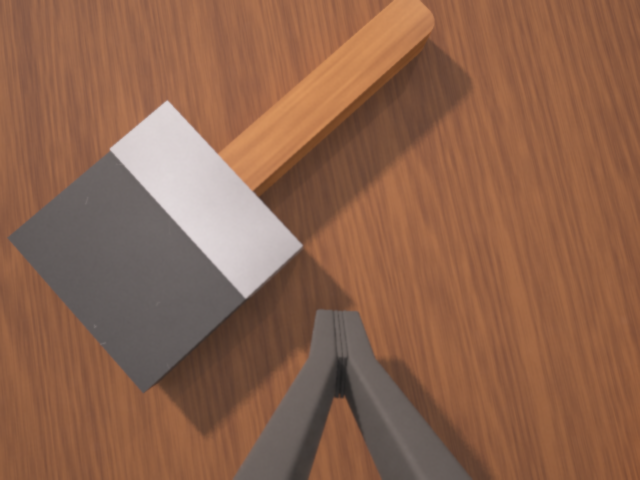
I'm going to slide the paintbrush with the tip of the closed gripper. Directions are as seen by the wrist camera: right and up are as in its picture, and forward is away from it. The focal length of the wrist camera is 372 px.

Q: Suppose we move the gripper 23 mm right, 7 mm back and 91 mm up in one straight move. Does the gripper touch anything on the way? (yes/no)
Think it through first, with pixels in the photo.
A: Path of the gripper's tip: [336, 328] to [407, 54]
Height above the table: 9 mm to 25 mm
Nothing is in the way.
Answer: no
